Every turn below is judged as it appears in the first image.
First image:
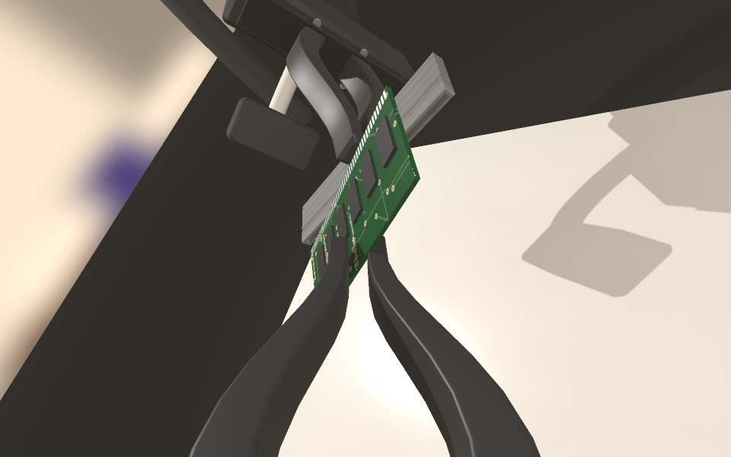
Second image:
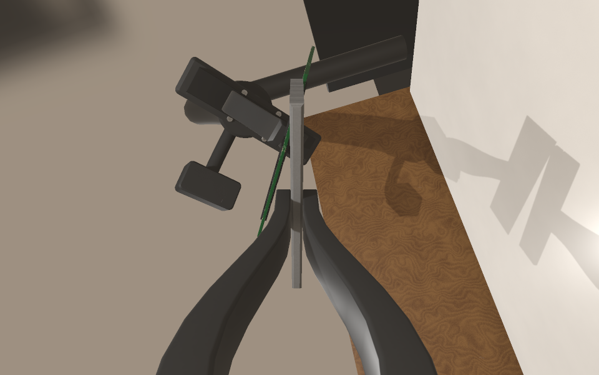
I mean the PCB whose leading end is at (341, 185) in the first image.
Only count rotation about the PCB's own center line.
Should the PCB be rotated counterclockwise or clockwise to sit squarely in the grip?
counterclockwise
